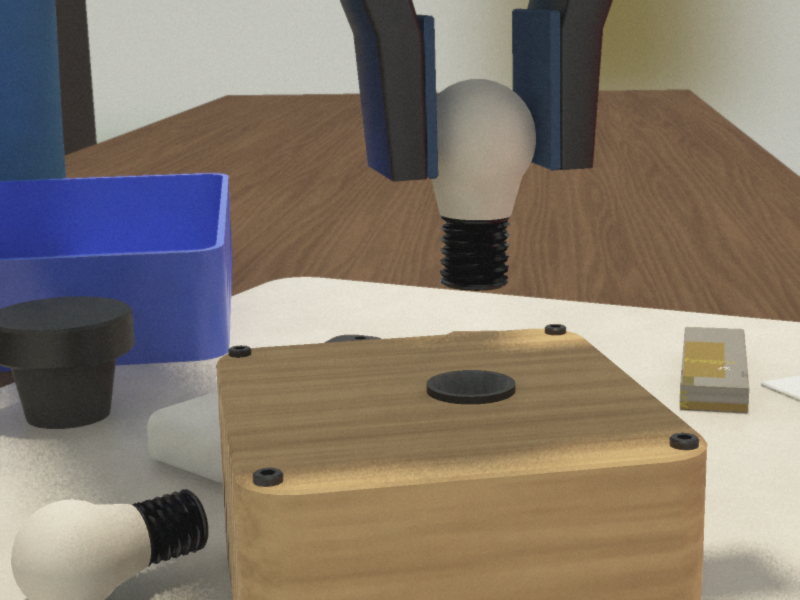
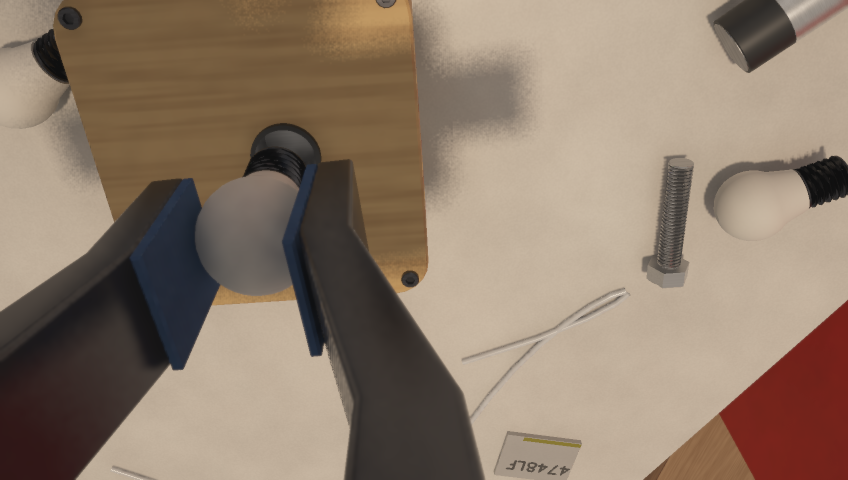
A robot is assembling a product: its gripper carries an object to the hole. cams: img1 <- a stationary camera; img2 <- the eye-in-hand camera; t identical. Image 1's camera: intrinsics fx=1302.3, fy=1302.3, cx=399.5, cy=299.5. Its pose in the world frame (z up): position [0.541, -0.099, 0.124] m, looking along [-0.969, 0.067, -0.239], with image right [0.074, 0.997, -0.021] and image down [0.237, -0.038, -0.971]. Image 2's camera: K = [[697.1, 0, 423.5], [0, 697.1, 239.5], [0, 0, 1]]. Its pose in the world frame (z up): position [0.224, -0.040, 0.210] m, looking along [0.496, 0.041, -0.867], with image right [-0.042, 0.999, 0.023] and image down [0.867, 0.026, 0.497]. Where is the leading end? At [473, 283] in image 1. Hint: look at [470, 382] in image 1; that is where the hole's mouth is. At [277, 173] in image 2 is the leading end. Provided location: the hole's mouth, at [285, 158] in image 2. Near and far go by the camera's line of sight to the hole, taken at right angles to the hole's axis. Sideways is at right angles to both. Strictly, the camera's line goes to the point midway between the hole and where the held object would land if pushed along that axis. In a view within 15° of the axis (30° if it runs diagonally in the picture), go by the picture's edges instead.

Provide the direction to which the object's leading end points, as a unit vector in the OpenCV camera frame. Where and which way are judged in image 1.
[-0.01, 0.97, 0.23]
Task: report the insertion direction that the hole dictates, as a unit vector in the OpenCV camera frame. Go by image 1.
[0.02, 0.97, 0.24]
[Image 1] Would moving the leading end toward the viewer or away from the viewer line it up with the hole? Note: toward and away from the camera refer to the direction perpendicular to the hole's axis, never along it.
toward
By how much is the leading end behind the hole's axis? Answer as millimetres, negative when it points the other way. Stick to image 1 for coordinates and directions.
4.7
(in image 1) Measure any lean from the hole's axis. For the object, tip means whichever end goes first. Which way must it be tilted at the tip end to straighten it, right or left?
right
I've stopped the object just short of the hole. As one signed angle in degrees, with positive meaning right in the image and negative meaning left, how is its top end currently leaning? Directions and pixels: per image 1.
1.6°
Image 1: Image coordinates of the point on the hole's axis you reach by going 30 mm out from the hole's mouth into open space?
[469, 234]
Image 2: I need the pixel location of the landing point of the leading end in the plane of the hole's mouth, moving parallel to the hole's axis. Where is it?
[290, 141]
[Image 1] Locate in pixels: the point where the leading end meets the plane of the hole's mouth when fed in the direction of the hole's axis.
[474, 375]
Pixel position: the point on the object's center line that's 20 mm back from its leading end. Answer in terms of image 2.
[264, 214]
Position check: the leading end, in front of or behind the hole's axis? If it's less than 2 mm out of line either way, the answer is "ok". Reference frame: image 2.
in front
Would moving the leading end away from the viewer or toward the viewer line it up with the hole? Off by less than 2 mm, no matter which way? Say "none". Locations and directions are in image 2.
away
